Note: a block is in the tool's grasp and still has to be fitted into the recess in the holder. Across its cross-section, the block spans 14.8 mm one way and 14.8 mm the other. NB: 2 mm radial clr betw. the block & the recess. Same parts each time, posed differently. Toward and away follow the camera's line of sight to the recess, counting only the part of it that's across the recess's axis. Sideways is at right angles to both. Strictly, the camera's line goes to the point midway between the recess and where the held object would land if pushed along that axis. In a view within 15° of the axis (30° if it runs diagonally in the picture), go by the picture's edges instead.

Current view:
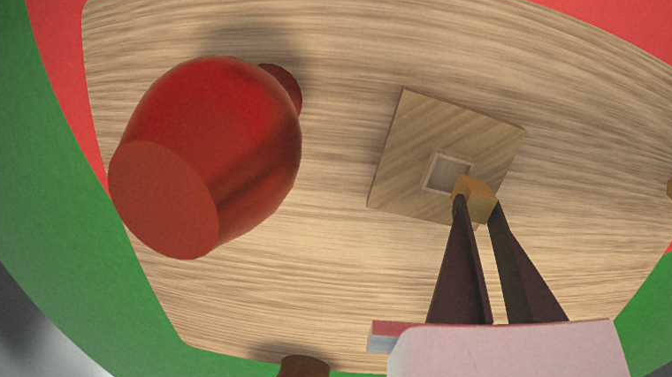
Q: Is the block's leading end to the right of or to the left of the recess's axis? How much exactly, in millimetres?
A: 7 mm right
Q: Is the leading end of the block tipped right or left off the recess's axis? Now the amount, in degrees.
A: 3° left
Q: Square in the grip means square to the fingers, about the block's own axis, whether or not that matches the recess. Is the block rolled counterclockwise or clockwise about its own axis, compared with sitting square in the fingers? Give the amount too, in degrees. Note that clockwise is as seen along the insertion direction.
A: 8° clockwise
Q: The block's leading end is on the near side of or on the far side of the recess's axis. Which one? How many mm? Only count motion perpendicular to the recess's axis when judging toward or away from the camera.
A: 10 mm to the far side
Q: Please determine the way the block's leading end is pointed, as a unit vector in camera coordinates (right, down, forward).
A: [-0.06, -0.47, 0.88]
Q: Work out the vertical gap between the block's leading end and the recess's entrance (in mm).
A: 3

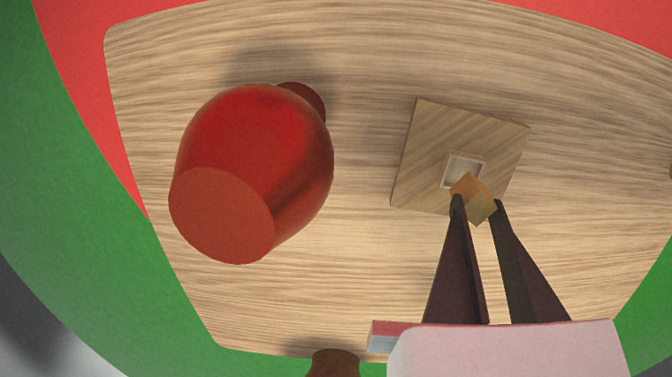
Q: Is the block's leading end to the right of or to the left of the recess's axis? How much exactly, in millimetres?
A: 1 mm left
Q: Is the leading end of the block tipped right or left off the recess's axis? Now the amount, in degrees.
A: 2° left
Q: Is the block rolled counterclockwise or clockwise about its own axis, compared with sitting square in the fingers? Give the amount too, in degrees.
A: 32° clockwise
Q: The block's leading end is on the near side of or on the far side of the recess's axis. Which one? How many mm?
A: 2 mm to the near side
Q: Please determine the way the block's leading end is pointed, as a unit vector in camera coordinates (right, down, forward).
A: [-0.04, -0.51, 0.86]
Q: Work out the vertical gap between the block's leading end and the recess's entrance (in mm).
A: 18

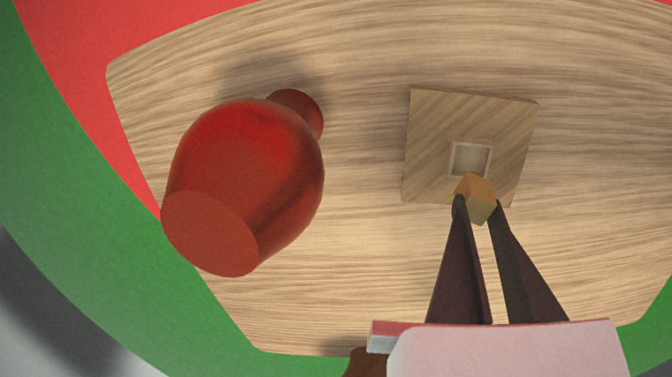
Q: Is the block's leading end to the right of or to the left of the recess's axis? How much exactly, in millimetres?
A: 4 mm left
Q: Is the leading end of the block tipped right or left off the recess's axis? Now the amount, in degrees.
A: 4° right
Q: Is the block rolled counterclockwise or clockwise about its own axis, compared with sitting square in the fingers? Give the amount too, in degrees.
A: 12° clockwise
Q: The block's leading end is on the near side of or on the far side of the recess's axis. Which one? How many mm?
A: 8 mm to the far side
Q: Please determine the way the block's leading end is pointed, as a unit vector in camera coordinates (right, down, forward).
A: [0.10, -0.58, 0.81]
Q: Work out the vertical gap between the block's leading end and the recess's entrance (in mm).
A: 11

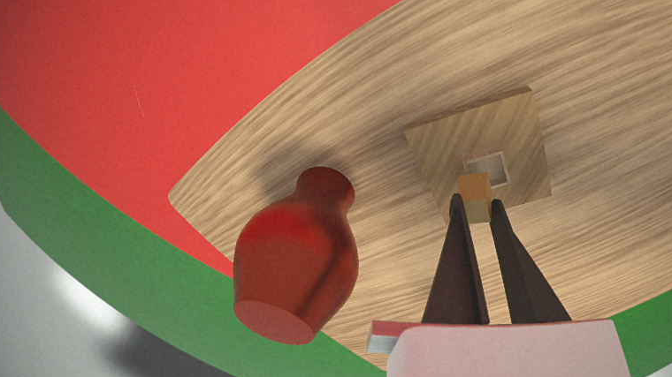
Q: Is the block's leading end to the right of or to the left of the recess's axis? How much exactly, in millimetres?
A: 7 mm left
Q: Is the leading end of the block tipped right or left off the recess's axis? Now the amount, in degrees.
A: 11° right
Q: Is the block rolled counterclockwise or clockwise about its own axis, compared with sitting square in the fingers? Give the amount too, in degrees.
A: 32° counterclockwise
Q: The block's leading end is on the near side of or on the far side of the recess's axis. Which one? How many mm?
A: 0 mm
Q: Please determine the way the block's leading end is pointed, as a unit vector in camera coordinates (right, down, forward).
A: [0.27, -0.65, 0.71]
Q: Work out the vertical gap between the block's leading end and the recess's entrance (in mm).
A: 8
